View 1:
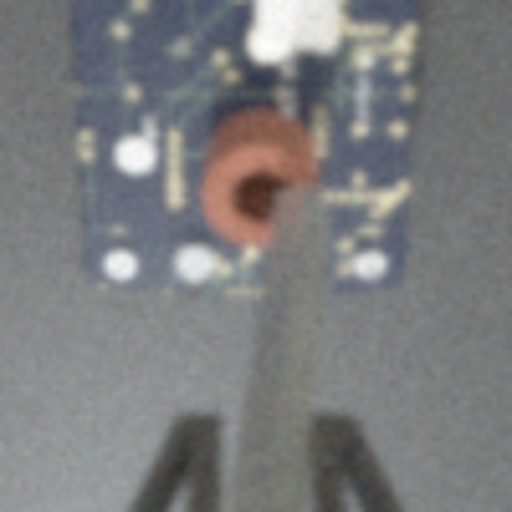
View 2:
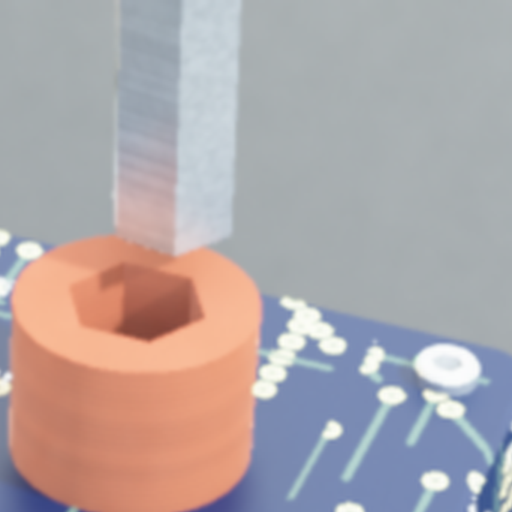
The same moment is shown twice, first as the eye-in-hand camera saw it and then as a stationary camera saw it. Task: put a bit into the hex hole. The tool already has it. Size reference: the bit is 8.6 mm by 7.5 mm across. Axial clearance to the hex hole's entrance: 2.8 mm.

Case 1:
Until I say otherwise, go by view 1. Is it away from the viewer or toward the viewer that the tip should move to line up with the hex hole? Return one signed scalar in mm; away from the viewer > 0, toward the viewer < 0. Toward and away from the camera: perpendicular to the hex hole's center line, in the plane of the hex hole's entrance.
-0.4

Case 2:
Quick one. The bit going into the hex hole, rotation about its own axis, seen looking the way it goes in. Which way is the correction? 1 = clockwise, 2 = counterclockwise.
2

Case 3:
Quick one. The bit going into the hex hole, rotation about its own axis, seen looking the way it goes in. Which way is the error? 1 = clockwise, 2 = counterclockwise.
1

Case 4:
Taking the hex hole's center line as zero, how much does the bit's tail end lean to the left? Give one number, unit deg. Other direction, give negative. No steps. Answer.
+4.6

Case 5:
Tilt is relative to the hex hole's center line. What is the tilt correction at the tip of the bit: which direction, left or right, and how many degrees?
Left, 4.6°
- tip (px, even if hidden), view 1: (302, 208)
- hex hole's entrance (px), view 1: (261, 197)
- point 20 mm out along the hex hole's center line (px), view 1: (261, 271)
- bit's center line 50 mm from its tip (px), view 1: (275, 429)
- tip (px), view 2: (171, 222)
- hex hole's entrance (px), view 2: (136, 301)
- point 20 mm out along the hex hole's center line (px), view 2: (149, 27)
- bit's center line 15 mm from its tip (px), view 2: (177, 27)
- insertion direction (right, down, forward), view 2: [-0.04, 0.76, 0.64]
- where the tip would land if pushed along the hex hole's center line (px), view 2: (169, 259)
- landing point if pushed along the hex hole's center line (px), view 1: (302, 198)

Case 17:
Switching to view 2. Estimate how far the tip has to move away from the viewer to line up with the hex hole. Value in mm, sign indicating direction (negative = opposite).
-5.2

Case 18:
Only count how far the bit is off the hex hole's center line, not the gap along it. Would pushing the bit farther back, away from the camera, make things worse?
Yes

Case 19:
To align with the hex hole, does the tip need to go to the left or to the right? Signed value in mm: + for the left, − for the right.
+2.0

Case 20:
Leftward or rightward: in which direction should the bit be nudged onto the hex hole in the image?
Leftward

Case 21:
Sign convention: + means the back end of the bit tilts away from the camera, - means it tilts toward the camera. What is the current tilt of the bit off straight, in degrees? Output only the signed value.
-4.4

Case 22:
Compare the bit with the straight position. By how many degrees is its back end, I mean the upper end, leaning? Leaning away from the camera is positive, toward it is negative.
-4.4°
